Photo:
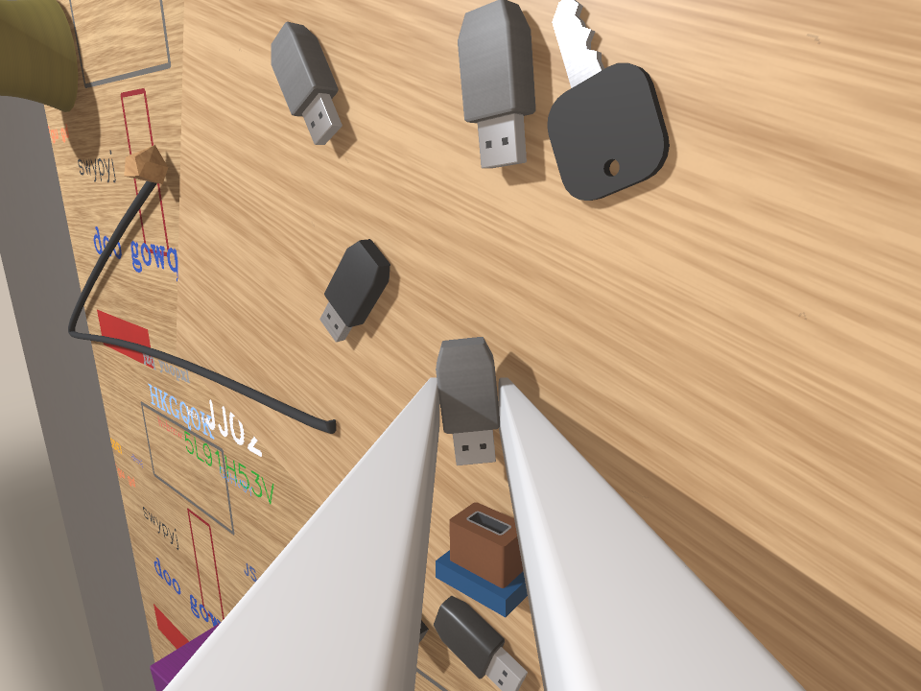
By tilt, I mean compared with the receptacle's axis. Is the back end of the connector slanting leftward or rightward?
It slants leftward.
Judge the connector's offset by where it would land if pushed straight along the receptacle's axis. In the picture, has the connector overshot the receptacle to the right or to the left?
It has overshot to the left.
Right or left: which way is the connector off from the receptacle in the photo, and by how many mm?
Left, 4 mm
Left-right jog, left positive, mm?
-4 mm
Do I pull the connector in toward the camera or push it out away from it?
Pull it in toward the camera, 6 mm.
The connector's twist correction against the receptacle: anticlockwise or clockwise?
The twist correction is clockwise.
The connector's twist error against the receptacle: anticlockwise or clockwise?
The twist error is anticlockwise.
